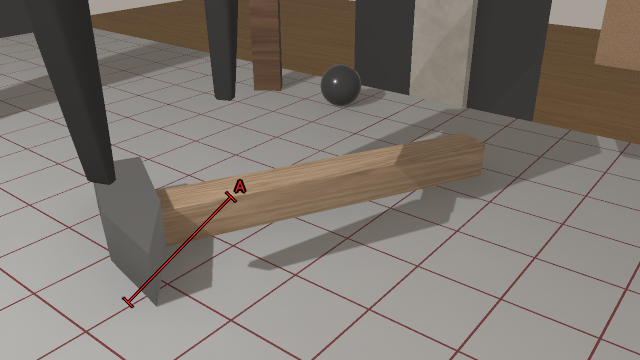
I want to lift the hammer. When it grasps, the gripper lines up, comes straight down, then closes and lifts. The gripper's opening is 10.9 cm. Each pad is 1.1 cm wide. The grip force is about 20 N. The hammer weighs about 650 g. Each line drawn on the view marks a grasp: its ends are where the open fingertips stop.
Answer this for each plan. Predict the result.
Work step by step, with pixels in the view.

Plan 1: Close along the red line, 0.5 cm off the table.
Open fingertips: (128, 302) and (230, 196)
Way in: clear.
The fingers overlap it by 2.4 cm from their tips.
They meet a corner or a slope.
That's too steep for friction to hold.
Answer: It slips out of the fingers as they lift.
